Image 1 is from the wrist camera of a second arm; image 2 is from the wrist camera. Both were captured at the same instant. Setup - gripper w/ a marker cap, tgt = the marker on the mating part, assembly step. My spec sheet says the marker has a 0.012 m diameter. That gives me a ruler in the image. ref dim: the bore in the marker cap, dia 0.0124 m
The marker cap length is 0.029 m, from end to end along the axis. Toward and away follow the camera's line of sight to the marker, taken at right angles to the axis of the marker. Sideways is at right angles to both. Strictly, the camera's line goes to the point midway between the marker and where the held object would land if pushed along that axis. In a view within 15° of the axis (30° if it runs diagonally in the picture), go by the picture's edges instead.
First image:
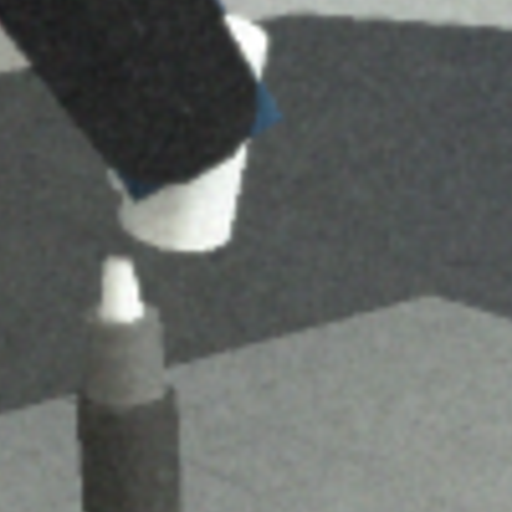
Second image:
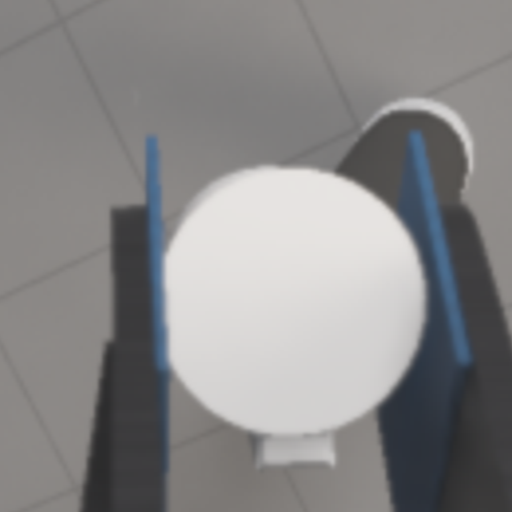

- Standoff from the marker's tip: 3.7 mm
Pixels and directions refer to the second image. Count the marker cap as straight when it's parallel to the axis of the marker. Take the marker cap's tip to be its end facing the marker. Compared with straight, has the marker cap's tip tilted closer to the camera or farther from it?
Farther from the camera.
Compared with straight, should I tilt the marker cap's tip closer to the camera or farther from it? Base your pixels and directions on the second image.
Closer to the camera.
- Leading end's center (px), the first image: (174, 226)
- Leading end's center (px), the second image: (266, 272)
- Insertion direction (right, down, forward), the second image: [0.23, -0.32, 0.92]
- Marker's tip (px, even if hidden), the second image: (303, 368)
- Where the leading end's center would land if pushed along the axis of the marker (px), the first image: (175, 251)
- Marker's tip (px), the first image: (117, 261)
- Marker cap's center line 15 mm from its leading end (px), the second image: (277, 286)
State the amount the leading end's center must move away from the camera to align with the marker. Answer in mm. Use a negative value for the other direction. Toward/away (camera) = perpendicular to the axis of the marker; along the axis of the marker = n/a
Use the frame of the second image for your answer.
6.2
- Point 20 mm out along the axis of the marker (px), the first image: (109, 119)
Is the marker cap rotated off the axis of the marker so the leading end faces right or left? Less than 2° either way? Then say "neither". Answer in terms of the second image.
Left
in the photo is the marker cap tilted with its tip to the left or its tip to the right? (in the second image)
left
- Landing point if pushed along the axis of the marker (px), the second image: (274, 261)
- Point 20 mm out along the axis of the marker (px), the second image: (259, 452)
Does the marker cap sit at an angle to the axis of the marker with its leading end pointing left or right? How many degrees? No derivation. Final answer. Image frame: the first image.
11° left
